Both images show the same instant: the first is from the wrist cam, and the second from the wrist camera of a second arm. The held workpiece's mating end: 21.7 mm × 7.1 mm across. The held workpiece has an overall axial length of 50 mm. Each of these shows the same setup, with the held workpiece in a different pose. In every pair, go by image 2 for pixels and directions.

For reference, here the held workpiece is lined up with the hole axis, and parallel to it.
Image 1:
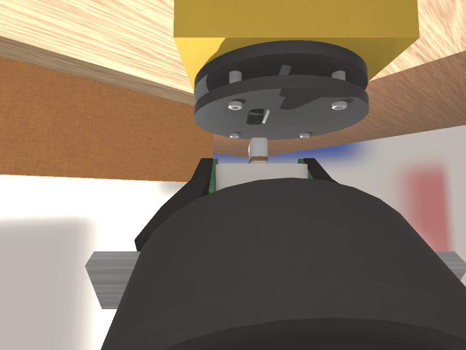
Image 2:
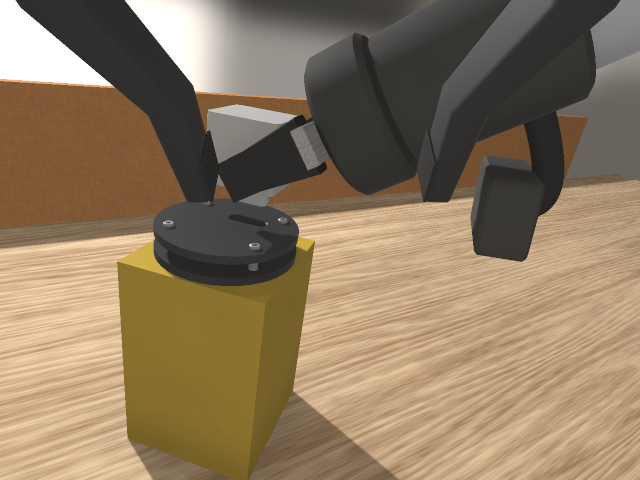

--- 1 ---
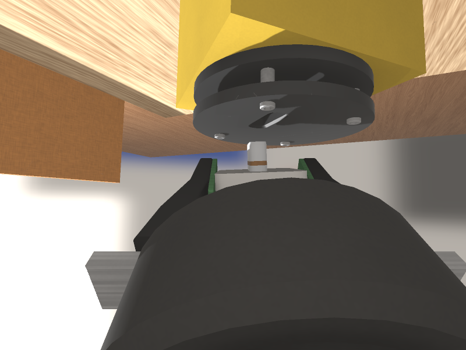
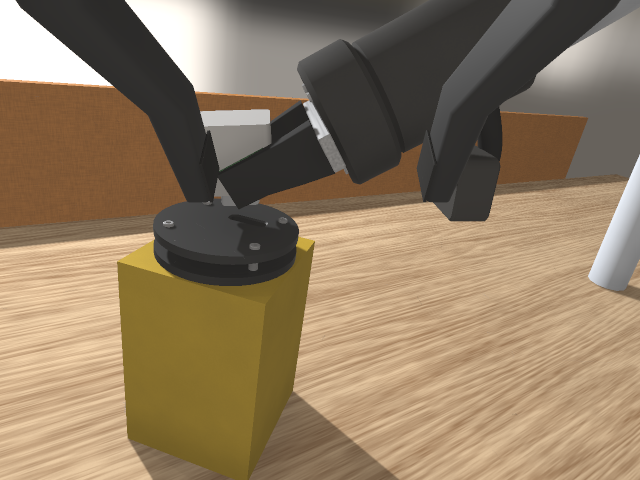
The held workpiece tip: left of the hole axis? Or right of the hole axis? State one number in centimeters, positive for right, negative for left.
-0.5
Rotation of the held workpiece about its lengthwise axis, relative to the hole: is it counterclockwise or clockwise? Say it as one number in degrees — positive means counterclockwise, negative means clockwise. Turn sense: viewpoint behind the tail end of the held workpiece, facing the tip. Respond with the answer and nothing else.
22
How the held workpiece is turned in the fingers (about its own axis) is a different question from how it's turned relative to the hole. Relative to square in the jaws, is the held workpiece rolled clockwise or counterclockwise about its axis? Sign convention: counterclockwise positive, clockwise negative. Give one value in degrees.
0
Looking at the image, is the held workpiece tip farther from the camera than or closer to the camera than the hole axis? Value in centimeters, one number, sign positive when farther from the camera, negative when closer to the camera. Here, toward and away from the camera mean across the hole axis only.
0.4
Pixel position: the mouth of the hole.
(248, 220)
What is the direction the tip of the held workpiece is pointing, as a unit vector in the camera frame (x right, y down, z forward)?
[0.01, 0.88, 0.47]

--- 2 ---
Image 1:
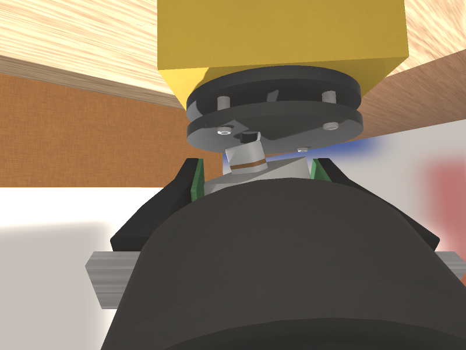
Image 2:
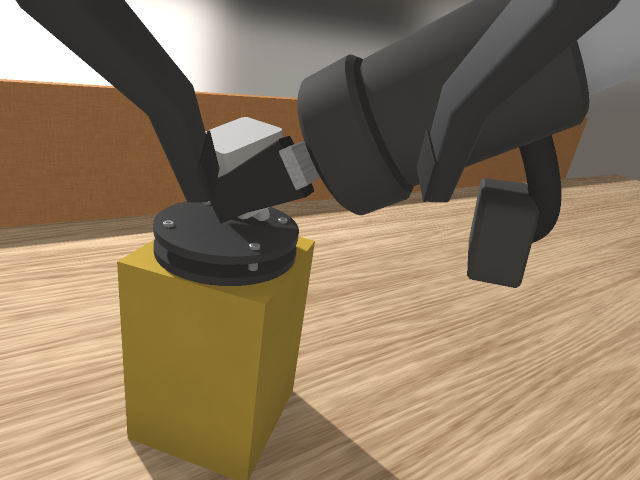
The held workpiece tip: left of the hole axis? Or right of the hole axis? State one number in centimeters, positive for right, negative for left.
0.5
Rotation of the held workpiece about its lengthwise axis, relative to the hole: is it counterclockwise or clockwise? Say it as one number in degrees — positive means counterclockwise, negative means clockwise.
-34
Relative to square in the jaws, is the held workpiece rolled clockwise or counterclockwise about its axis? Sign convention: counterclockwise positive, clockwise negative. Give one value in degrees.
-33
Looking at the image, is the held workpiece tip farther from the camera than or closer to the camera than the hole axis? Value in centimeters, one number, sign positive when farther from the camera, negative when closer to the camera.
0.2
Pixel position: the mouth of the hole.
(248, 220)
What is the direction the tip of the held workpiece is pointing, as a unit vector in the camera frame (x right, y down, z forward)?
[0.14, 0.82, 0.56]

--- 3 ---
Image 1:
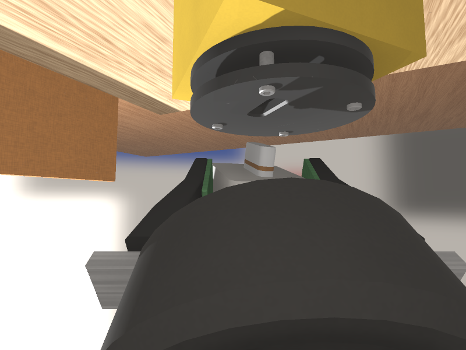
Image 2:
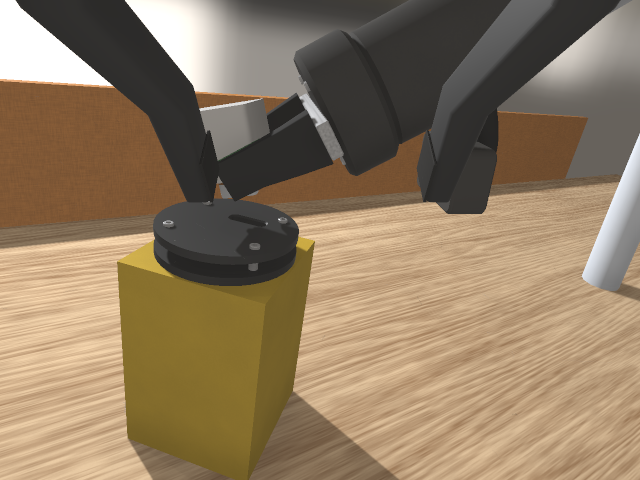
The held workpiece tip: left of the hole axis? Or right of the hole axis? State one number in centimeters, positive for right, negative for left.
-0.5
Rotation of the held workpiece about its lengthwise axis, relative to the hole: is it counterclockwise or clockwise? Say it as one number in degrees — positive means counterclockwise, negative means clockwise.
6
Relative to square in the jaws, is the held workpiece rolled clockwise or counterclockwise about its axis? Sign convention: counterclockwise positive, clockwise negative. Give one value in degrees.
-16
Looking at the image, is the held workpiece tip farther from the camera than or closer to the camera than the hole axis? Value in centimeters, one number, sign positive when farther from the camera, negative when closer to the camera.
0.2
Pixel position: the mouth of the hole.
(248, 220)
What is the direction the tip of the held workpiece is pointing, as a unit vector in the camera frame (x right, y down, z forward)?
[0.16, 0.92, 0.35]
